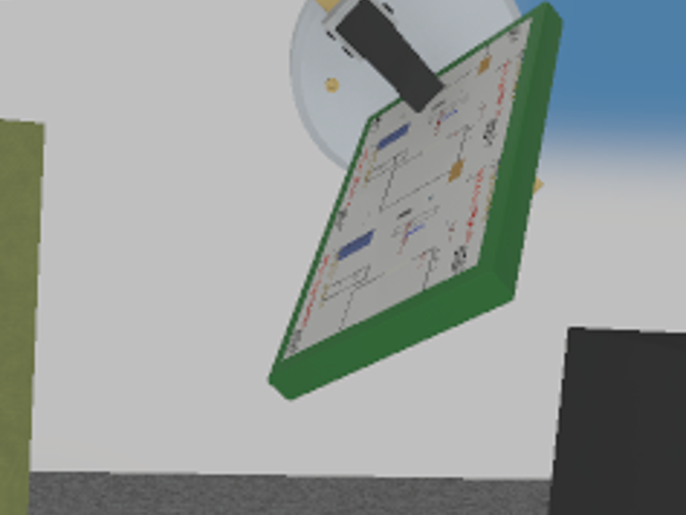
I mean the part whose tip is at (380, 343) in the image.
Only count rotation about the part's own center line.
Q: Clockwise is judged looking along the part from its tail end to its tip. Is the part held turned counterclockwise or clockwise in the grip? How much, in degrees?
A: Counterclockwise, 6°
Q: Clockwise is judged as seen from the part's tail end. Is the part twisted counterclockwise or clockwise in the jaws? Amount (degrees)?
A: Counterclockwise, 6°
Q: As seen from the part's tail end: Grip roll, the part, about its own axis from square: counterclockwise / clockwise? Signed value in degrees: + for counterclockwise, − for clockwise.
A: 6
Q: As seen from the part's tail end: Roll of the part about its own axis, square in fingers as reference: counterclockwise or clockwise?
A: Counterclockwise
